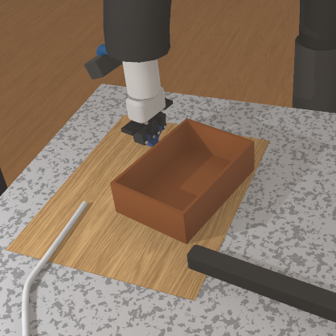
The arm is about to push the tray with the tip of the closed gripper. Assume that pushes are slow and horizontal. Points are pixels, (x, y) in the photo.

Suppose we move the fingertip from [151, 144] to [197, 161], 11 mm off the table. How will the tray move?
It slides, and turns clockwise by about 20° (seen from above).
